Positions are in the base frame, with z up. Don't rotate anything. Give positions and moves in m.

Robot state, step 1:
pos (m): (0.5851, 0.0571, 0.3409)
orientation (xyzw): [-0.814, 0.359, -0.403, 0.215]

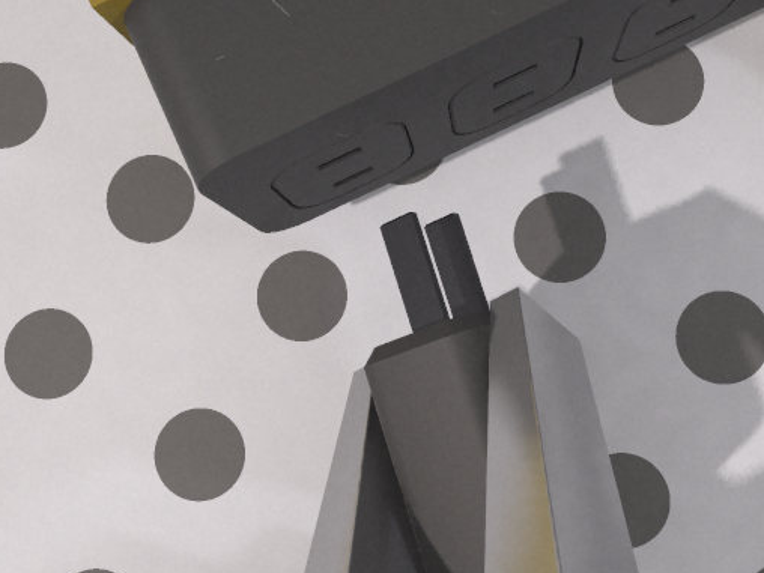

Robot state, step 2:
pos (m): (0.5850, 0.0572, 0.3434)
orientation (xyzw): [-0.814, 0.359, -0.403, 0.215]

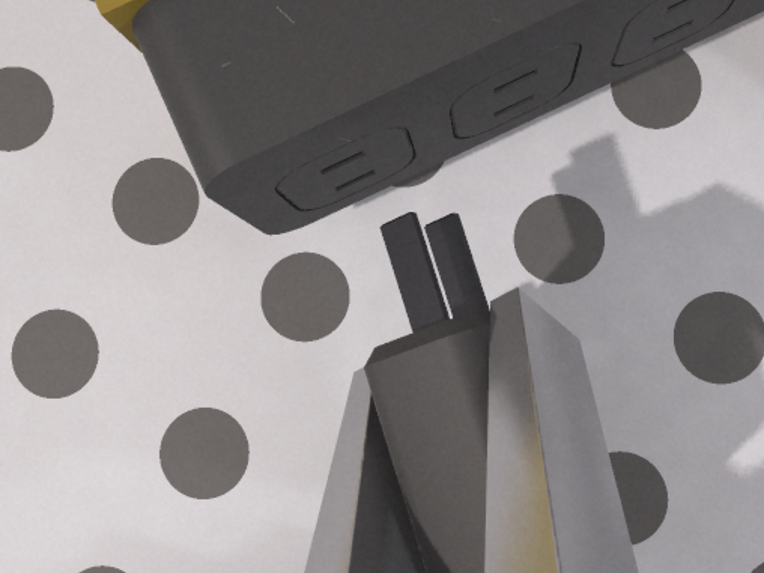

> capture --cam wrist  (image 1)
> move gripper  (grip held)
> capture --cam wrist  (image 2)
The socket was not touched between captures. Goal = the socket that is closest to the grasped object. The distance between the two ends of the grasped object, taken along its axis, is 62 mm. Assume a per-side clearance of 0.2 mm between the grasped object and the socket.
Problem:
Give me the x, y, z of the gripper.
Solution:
(0.5850, 0.0572, 0.3434)
